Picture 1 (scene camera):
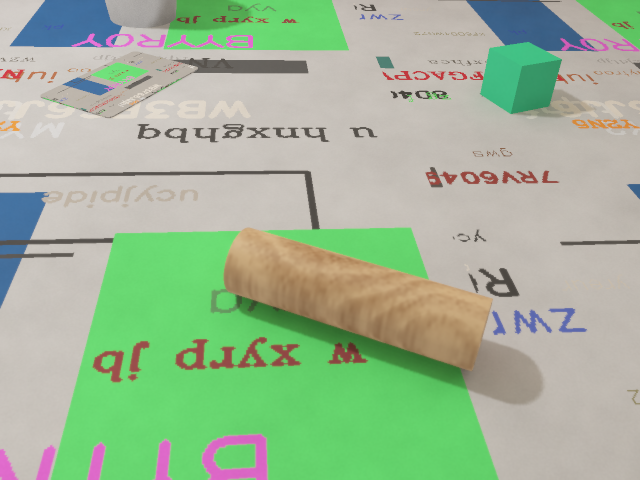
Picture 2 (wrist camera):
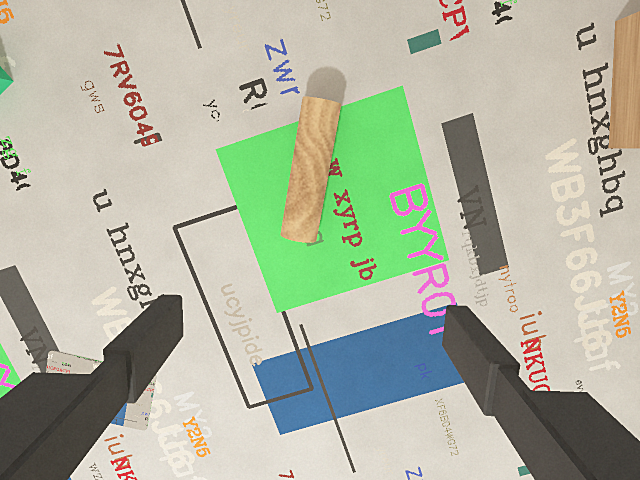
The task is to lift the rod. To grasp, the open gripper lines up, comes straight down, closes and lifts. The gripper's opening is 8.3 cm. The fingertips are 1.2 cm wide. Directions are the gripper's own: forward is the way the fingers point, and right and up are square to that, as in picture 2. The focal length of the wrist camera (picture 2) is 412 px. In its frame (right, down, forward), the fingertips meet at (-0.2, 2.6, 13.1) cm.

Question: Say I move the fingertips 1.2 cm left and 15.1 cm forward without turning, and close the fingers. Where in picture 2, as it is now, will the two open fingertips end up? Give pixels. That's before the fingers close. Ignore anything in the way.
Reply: (238, 225) and (361, 229)

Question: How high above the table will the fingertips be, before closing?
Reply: 2.4 cm

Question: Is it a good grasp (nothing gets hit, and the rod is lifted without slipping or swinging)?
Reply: No.
